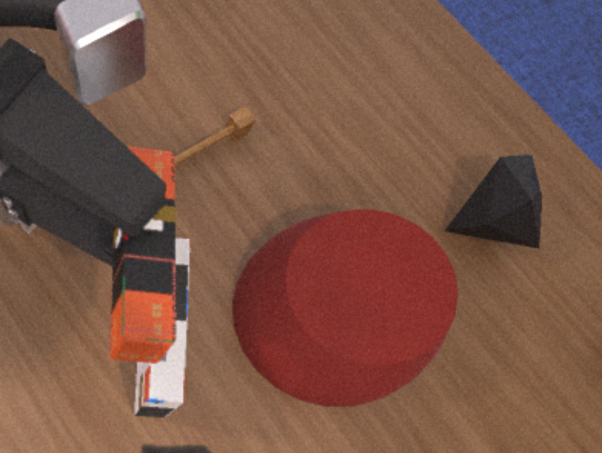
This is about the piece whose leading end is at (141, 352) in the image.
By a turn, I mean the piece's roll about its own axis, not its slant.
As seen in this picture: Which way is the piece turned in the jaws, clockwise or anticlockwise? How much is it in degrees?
clockwise, 17 degrees
